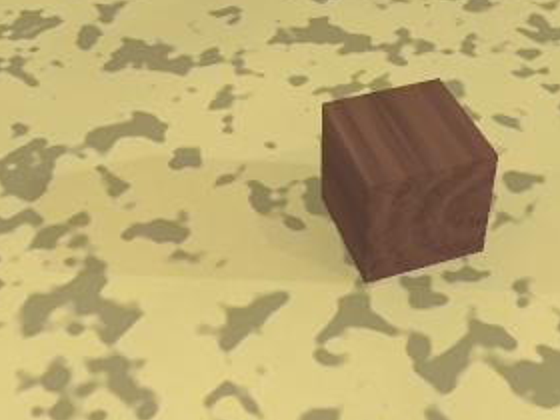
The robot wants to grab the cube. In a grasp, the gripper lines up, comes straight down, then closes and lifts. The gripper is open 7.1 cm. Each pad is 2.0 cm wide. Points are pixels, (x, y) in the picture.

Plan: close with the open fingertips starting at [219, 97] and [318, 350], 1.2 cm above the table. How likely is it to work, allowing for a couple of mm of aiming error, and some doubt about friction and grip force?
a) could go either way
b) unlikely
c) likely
b
